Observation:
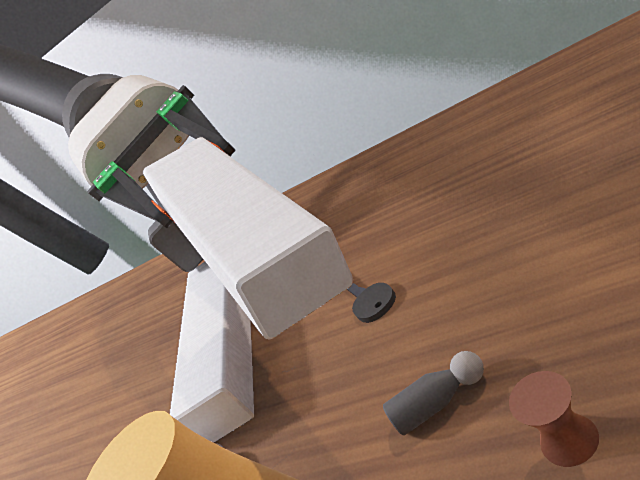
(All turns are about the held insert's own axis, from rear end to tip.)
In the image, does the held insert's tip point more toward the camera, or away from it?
toward

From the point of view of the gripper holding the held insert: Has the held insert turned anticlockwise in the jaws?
yes

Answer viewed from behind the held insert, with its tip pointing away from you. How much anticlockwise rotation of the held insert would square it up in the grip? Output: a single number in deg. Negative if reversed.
-19

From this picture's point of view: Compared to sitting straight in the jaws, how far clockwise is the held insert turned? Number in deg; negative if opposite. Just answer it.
19
